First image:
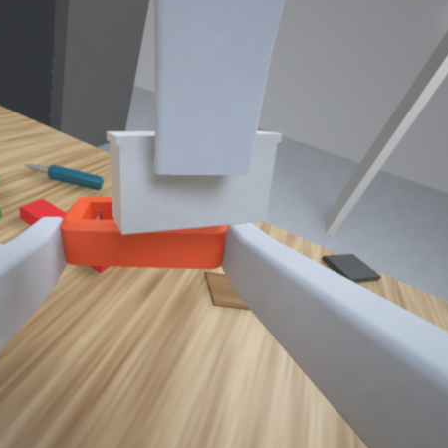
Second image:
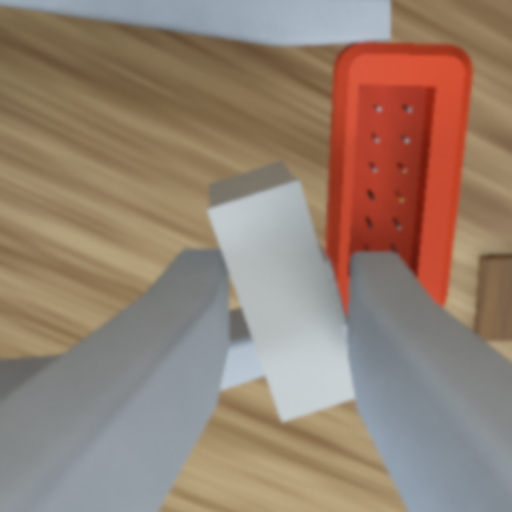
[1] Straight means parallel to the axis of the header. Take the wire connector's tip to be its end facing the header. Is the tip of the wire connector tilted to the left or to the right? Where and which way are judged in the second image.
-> The tip is tilted to the left.
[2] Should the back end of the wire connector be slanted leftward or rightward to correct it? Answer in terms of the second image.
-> It should be slanted leftward.
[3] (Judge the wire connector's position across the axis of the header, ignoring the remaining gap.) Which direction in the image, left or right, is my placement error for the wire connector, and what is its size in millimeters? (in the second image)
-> Left, 23 mm
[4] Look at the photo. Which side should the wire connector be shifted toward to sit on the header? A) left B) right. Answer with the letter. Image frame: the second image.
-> B
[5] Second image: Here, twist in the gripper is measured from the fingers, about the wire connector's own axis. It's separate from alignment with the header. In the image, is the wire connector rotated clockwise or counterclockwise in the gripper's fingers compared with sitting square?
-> counterclockwise
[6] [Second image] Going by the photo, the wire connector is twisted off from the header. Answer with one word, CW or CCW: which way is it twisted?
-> CCW
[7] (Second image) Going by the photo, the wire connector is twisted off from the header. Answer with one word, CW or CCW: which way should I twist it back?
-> CW
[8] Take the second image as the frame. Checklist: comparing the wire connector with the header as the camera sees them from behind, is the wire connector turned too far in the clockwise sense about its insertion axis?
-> No
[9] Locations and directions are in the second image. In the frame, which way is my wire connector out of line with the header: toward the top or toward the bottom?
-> bottom
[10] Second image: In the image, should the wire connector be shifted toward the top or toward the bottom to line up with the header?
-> Toward the top
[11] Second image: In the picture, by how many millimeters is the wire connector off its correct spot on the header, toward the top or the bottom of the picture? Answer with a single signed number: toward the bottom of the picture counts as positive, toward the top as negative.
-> +14 mm
